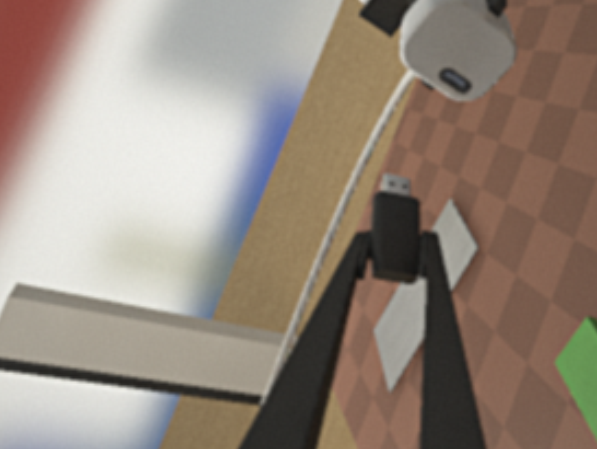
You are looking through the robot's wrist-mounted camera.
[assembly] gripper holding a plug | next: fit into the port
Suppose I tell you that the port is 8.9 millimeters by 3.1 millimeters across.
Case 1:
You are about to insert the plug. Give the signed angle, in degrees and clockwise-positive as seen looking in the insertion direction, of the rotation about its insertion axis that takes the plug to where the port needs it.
+15°

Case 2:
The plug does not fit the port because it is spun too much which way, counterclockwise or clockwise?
counterclockwise

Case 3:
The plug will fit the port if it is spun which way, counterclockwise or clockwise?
clockwise

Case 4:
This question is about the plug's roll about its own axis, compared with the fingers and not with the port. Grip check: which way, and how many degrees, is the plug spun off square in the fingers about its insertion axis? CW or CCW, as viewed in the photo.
CW 24°

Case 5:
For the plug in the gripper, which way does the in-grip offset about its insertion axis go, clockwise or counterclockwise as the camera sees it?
clockwise

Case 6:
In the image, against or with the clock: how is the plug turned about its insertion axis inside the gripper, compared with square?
with the clock

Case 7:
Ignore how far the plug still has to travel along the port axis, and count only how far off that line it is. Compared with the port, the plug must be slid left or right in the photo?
Right

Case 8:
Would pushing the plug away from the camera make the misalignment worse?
Yes

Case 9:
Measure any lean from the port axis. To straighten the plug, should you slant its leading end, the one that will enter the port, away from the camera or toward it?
away
